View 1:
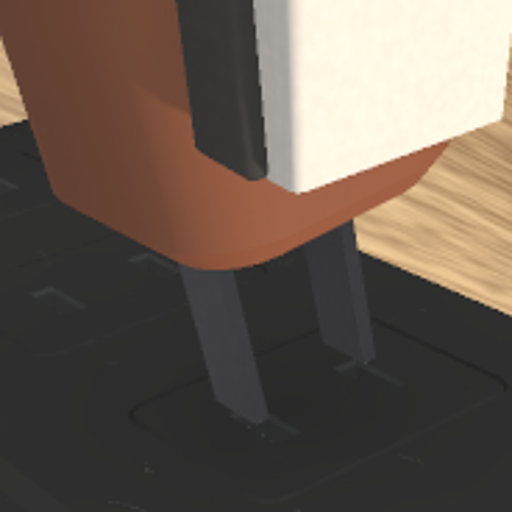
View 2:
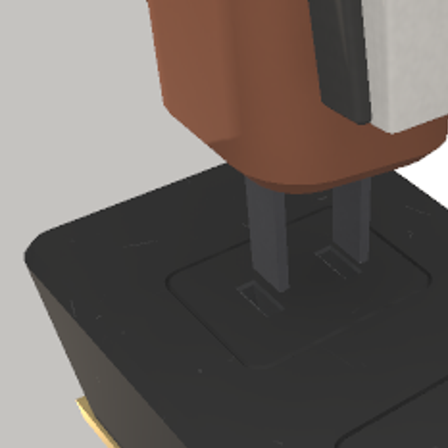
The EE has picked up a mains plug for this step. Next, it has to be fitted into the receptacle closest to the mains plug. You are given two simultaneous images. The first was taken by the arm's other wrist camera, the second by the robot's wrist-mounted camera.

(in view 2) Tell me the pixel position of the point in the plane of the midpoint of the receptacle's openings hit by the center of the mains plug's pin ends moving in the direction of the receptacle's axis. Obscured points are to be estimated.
[313, 278]
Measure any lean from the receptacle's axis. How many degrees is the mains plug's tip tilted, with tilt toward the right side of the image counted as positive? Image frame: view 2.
-5°
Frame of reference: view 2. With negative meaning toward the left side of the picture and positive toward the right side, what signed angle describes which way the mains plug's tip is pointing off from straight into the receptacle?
-5°
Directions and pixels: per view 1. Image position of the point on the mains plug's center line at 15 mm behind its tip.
[263, 224]
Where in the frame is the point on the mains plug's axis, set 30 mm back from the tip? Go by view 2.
[305, 25]
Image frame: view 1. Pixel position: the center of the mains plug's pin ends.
[297, 381]
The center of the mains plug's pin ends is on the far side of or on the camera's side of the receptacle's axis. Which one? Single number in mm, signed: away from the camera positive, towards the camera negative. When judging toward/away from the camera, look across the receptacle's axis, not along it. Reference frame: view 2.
0.0
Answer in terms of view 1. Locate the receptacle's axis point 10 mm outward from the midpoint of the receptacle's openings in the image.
[307, 296]
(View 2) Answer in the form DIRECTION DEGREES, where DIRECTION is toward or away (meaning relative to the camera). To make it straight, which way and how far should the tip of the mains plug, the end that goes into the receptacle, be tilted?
away 3
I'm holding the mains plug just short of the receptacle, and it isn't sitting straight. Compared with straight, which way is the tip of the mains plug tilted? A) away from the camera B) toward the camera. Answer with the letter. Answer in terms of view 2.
B
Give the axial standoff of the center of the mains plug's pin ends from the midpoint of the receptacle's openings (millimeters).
2.1 mm
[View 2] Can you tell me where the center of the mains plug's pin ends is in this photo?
[311, 266]
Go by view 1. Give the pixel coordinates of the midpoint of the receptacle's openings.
[318, 399]
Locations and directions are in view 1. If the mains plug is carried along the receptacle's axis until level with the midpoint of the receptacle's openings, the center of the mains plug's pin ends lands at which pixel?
[299, 401]
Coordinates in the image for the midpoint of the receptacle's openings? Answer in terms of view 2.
[300, 279]
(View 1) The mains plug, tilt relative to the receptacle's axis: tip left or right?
Right
